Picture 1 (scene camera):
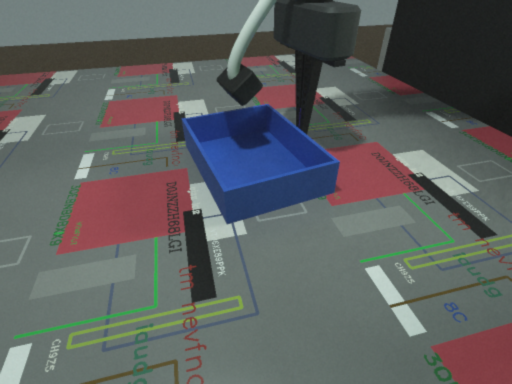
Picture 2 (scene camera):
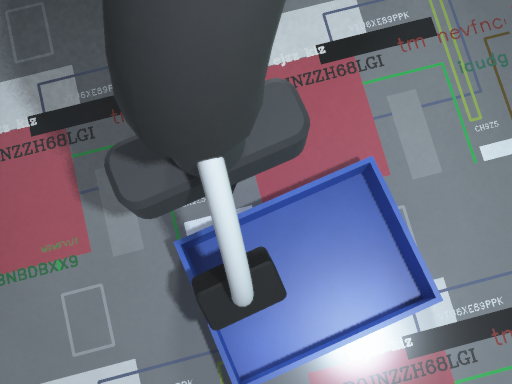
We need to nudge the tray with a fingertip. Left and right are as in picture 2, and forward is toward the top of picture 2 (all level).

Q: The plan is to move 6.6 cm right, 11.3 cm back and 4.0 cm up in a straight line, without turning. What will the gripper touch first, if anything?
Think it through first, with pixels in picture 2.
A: Path of the gripper's tip: (223, 191) to (311, 338)
Height above the table: 0.8 cm to 4.8 cm
After 2.2 cm, a finger hits the tray at (240, 217).
Answer: The tray
